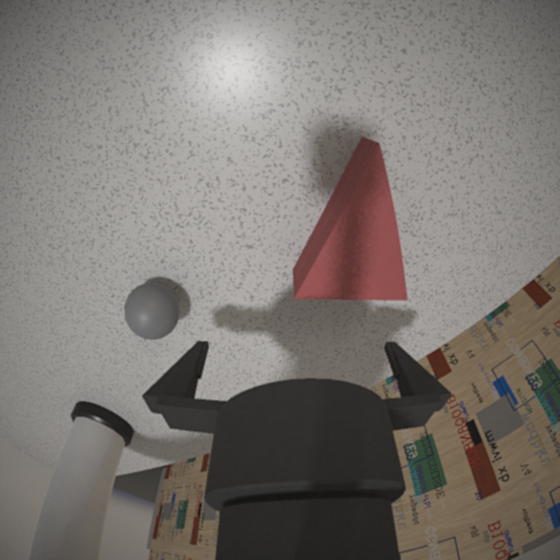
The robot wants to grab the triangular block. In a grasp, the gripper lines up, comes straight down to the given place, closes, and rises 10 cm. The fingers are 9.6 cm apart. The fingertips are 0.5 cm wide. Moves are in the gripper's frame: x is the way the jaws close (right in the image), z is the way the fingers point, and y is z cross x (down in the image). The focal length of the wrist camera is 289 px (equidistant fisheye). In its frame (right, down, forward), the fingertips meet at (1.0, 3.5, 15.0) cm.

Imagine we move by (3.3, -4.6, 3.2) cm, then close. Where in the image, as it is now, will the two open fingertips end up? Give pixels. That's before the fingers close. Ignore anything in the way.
(271, 239) and (436, 245)

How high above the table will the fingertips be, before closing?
1.4 cm

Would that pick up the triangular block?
Yes.

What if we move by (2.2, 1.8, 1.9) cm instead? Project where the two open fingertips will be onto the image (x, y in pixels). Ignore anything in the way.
(253, 343) and (400, 341)

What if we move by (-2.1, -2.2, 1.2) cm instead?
(170, 297) and (351, 300)
